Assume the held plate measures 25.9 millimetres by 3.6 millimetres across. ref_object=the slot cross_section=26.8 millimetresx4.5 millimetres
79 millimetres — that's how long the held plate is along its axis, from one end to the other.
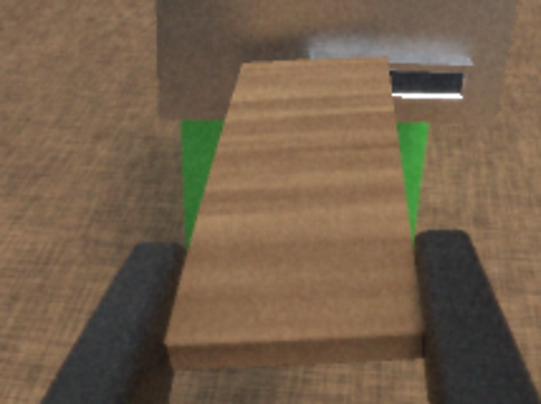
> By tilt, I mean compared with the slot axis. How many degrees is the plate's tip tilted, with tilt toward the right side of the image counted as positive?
4.6°
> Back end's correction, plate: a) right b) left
a
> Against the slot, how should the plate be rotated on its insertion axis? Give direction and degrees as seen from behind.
Clockwise 6.4°
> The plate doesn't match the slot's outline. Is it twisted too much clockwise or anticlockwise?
anticlockwise
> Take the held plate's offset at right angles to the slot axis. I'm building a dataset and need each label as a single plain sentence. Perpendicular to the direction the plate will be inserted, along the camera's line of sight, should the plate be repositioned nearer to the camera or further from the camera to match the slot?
It should be repositioned further from the camera.
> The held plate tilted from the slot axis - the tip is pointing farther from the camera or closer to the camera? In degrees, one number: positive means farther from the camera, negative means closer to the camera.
4.1
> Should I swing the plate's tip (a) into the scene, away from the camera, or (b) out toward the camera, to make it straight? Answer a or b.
b
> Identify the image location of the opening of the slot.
(392, 83)
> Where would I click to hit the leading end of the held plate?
(315, 67)
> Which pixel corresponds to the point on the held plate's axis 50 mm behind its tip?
(303, 206)
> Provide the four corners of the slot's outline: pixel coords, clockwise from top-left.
(320, 70), (464, 74), (461, 96), (319, 92)
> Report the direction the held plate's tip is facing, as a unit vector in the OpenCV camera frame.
[-0.10, -0.54, 0.84]
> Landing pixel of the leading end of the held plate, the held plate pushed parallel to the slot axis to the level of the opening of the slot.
(314, 64)
